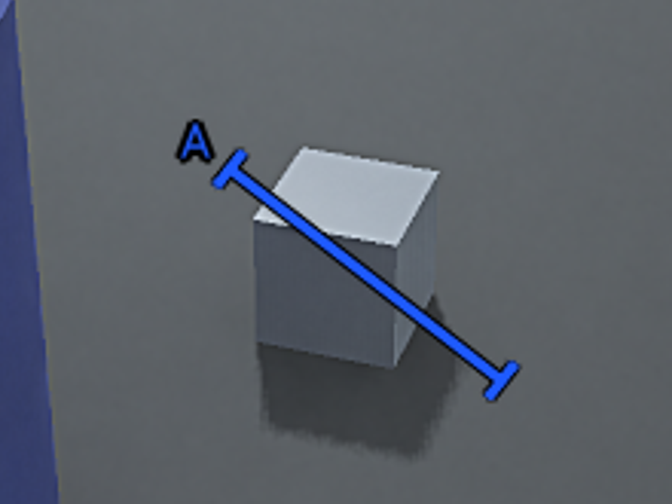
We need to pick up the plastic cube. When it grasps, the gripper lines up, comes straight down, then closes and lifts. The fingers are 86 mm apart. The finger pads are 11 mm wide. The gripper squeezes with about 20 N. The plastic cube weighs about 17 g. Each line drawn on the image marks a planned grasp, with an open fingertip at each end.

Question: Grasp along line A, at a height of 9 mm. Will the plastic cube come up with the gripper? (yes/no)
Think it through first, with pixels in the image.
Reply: Open fingertips: (229, 169) and (501, 380)
Way in: clear.
The fingers overlap it by 17 mm from their tips.
Width at the pads: 36 mm
Once gripped, the pads press on it head-on.
Weight: about 17 g
Center of mass: (347, 256), 3 mm horizontally from the middle of where it's gripped
The pads can hold that.
Answer: yes
